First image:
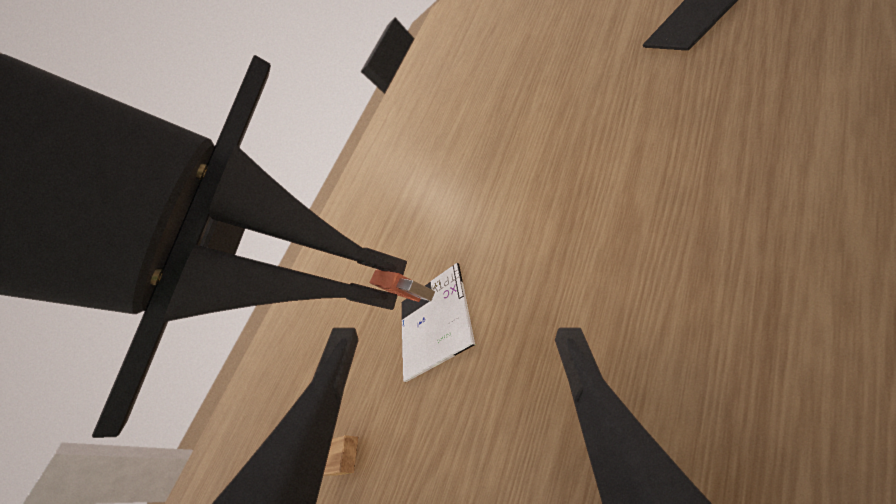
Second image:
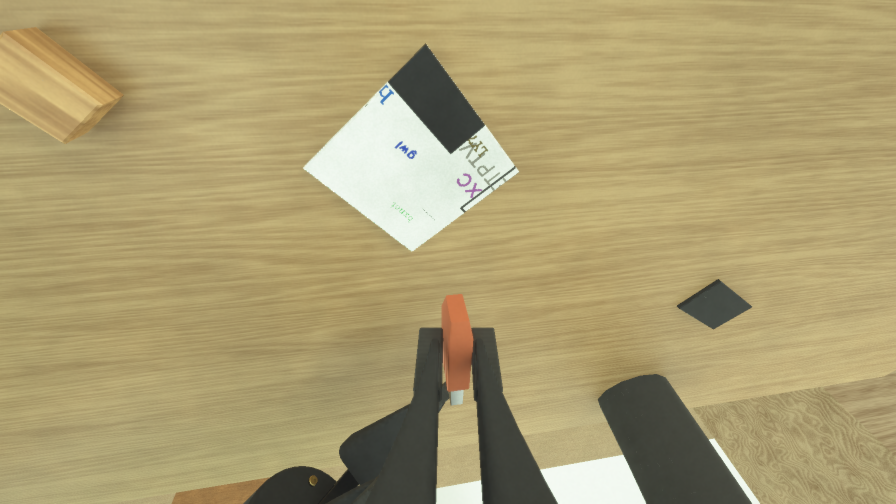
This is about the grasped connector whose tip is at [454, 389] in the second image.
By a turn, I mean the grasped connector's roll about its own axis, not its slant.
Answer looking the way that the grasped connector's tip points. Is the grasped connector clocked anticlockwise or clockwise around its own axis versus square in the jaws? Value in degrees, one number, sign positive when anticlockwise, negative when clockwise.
8.7

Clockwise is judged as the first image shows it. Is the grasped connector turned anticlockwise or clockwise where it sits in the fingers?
clockwise
